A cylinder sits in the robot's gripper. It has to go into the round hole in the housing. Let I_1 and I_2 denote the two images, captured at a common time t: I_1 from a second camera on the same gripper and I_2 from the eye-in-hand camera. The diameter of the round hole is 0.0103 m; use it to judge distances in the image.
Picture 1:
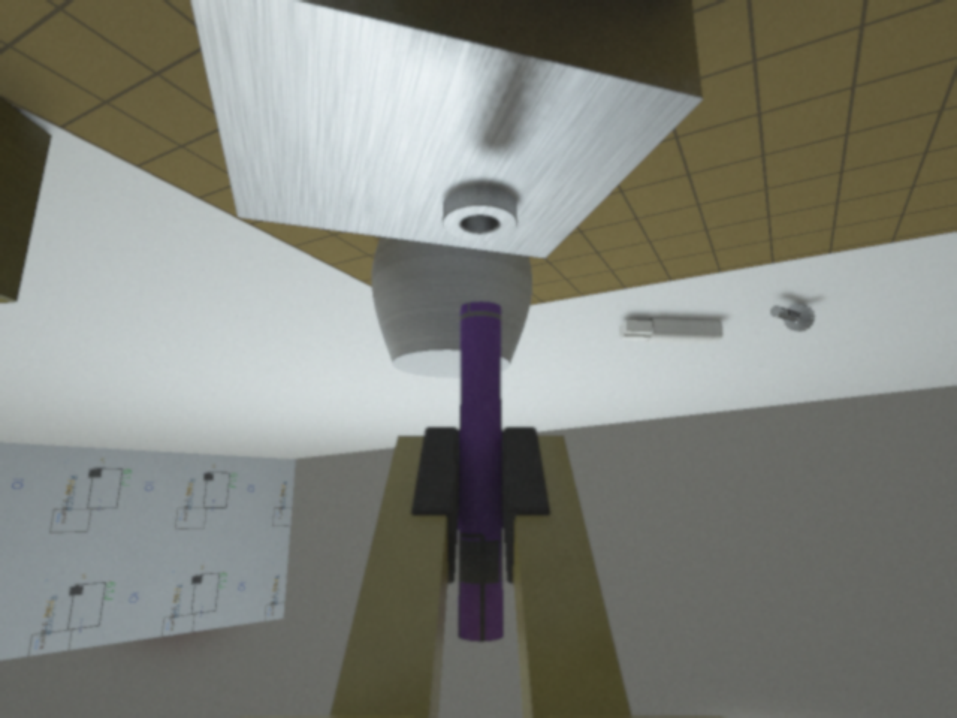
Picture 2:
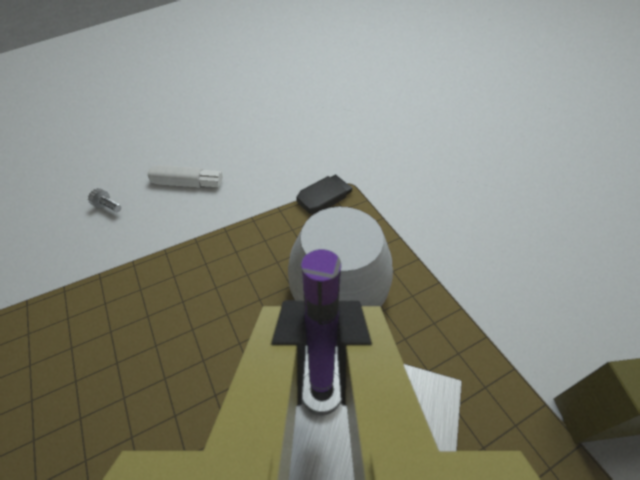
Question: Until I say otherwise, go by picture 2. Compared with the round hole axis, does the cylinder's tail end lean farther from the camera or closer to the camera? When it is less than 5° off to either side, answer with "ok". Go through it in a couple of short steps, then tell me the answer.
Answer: If it were straight, the cylinder would be seen about 20° from end-on
It's seen about 22° from end-on
Its tail end leans 22 - 20 = 2° farther from the camera, so its leading end points closer to the camera
Answer: ok
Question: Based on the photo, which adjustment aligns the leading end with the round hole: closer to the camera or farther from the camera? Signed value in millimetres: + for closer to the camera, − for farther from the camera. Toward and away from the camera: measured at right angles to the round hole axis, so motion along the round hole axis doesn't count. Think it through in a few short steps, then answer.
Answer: Picture 2: leading end at (321, 379), round hole at (322, 389)
Picture 1: leading end at (480, 307), round hole at (479, 224)
Let g be the gap along the axis, d the offset away from picture 2's camera, and s the offset to the right in picture 2
s ≈ -0.2 mm
In picture 2 it looks 3.6 mm out along the axis: 0.31 g + 0.95 d = 3.6
In picture 1 it looks 19.5 mm out along the axis: 0.89 g + 0.46 d = 19.5
Solving: g = 24.0 mm, d = -4.0 mm
Answer: -4.0
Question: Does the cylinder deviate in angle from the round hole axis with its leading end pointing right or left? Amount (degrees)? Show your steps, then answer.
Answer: Leading end at (321, 379)
50 mm back along its center line: (321, 313)
If it were straight, that would be at (321, 318)
The difference has a component of 0.1 px right
At about 3.37 px/mm, that's 0.1 / 3.37 = 0.0 mm
Its tail end leans asin(0.0 / 50) = 0° that way
Answer: 0°
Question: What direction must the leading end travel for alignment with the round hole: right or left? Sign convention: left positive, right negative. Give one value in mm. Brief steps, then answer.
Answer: Leading end at (321, 379), round hole at (322, 389)
Gap along the axis ≈ 24.2 mm
Pushed straight in, it lands at (321, 398)
Its miss has a component of 0.4 px left
Scale that way ≈ 2.23 px/mm
Offset = 0.4 / 2.23 = 0.2 mm
Answer: -0.2
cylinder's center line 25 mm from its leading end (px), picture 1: (480, 410)
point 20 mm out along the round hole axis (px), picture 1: (479, 297)
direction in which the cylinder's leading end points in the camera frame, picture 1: [0.00, -0.98, 0.21]
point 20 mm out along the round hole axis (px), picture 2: (322, 372)
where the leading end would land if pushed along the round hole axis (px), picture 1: (480, 216)
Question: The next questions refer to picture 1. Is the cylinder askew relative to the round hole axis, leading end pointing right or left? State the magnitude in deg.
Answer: 0°
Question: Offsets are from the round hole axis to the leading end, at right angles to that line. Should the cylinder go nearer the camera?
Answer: No
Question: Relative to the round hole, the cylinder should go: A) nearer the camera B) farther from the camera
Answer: B
